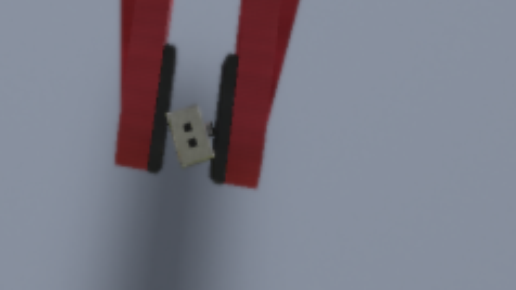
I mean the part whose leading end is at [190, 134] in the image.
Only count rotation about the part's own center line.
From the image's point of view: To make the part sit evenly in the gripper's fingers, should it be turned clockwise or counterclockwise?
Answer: Clockwise

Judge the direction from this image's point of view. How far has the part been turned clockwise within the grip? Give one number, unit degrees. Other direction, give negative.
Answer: -25.6

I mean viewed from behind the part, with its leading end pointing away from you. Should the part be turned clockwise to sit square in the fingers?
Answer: No

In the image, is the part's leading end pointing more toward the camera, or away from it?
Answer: Toward

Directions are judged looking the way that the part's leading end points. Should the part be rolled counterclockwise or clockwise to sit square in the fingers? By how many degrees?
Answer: 25.6° counterclockwise
